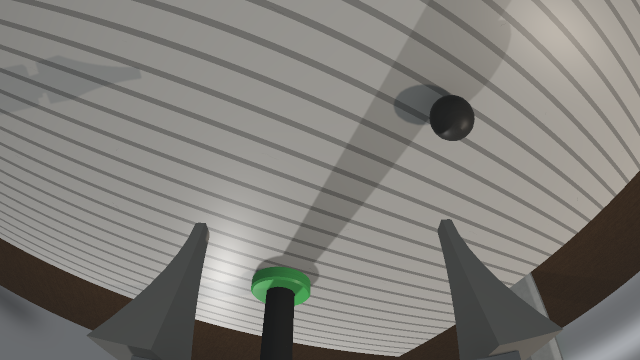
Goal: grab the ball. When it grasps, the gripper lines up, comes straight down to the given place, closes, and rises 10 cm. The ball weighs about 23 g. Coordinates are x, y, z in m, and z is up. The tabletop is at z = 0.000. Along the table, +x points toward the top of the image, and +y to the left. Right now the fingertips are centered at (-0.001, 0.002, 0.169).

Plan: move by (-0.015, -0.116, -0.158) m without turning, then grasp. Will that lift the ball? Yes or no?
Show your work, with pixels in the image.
Open fingertips: (393, 100) and (499, 105)
Their height above the table: 0.010 m
Way in: clear.
The fingers overlap it by 0.030 m from their tips.
Width at the pads: 0.039 m
Once gripped, the pads press on it about 20° from head-on.
Weight: about 23 g
Center of mass: (451, 118), 0.011 m horizontally from the middle of where it's gripped
The pads can hold that.
Answer: Yes

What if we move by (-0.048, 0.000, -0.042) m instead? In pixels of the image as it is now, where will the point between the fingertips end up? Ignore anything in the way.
(322, 227)

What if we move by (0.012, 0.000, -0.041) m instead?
(322, 152)

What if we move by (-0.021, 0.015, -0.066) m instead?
(298, 171)
